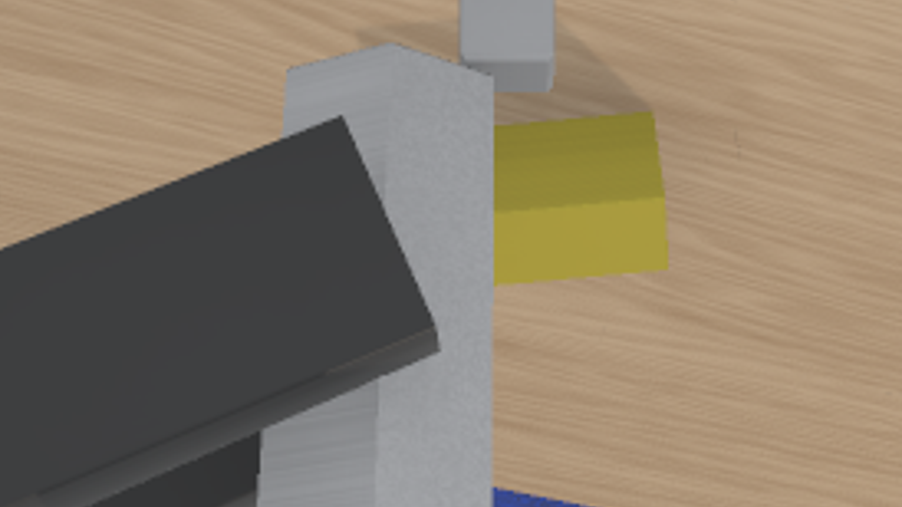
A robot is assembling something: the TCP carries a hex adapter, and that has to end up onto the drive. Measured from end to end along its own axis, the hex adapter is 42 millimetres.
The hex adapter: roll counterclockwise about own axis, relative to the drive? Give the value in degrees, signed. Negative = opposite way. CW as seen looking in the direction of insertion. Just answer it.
26
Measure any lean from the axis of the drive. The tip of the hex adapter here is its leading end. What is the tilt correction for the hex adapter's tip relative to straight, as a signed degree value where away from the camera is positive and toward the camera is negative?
-7°
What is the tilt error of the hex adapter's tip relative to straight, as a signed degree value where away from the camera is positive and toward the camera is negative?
+7°
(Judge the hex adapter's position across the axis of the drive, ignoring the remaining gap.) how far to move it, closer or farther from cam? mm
closer, 1.5 mm
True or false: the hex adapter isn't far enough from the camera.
False
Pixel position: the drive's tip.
(506, 77)
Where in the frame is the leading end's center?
(390, 98)
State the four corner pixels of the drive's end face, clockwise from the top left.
(465, 61), (548, 61), (546, 92), (467, 92)
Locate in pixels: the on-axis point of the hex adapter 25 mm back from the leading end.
(377, 458)
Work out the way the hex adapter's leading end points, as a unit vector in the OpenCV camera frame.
[0.00, -0.88, 0.47]
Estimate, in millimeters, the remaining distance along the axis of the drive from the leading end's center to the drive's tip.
1.0 mm
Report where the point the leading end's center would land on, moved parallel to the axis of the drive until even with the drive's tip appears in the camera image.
(390, 84)
